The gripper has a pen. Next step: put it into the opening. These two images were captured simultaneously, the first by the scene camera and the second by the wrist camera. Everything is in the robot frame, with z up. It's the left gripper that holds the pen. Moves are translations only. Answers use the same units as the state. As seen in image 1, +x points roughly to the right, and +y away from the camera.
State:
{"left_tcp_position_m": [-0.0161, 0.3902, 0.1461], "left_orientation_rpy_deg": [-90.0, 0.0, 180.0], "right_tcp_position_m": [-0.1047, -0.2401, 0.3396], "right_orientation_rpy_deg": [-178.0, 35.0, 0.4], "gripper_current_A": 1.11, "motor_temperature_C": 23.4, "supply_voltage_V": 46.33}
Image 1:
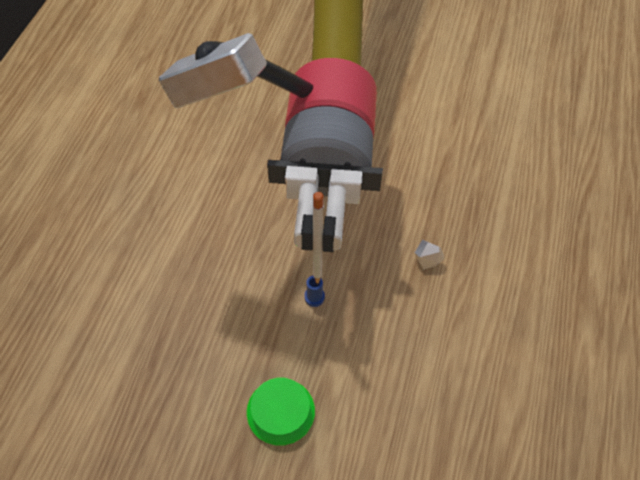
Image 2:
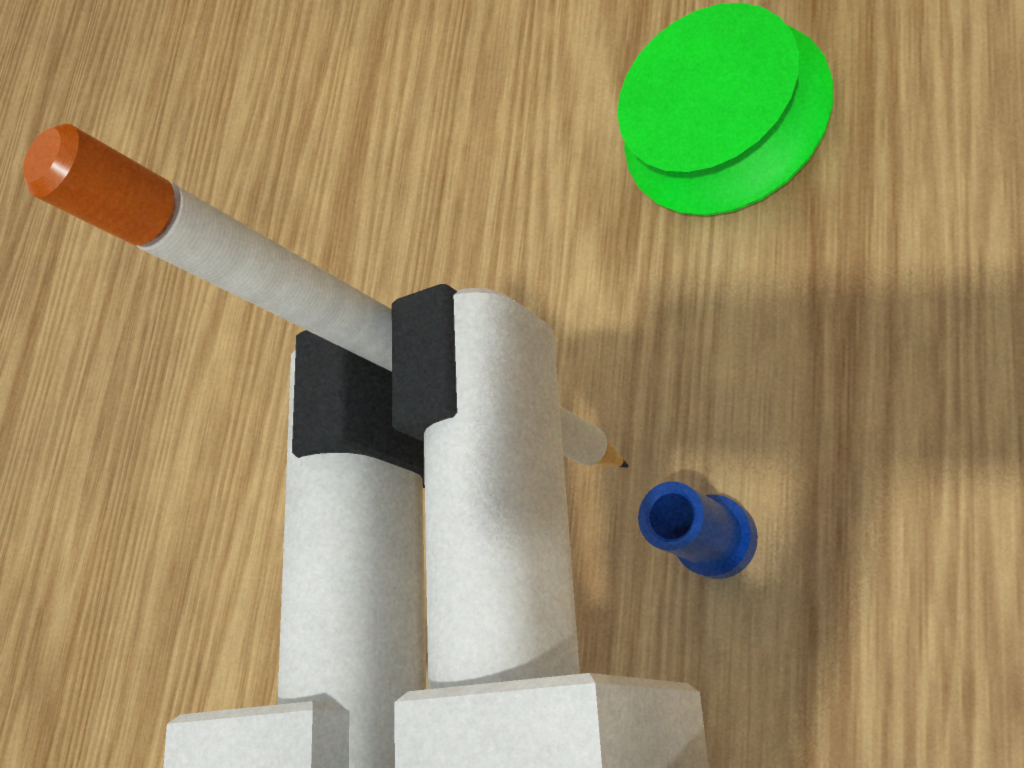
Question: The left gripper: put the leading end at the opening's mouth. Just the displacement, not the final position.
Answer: [-0.0031, 0.0080, -0.0117]
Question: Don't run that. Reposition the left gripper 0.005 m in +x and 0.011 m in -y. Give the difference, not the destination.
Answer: [0.0050, -0.0110, 0.0000]
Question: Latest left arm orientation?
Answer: [-90.0, 0.0, 180.0]
